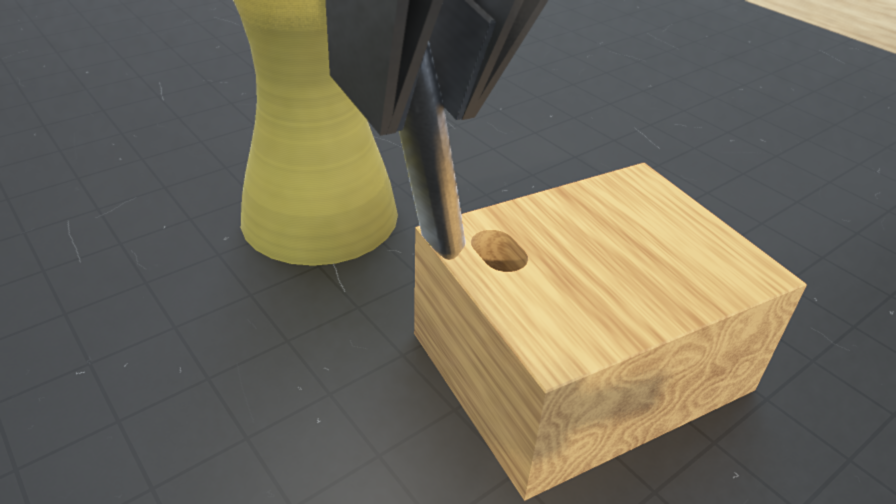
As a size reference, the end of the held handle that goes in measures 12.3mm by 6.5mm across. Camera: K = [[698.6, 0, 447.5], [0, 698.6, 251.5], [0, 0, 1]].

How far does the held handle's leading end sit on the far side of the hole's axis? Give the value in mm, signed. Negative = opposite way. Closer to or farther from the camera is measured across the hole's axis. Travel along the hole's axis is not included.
-9.3

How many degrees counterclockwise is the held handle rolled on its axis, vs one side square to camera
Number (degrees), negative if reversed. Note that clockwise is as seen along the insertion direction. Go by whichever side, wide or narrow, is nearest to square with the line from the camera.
+30

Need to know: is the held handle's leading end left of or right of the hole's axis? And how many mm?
Left, 12.6 mm

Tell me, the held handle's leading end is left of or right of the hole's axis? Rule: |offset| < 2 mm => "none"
Left

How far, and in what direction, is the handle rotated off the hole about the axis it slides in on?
10 degrees counterclockwise

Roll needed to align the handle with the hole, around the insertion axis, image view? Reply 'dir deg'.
cw 10

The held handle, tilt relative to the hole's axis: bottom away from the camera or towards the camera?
Away

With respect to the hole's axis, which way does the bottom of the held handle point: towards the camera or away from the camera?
Away

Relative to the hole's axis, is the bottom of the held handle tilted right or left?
Right

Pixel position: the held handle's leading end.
[445, 249]

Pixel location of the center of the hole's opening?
[499, 250]

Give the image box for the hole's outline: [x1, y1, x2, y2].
[470, 229, 528, 272]

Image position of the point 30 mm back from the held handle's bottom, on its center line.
[425, 144]

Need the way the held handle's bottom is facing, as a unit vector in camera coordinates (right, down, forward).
[0.13, 0.69, 0.71]

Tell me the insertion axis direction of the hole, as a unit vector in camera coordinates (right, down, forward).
[-0.04, 0.77, 0.63]

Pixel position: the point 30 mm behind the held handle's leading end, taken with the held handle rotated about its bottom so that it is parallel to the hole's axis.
[450, 133]

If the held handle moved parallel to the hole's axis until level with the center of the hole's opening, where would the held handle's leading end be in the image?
[444, 270]
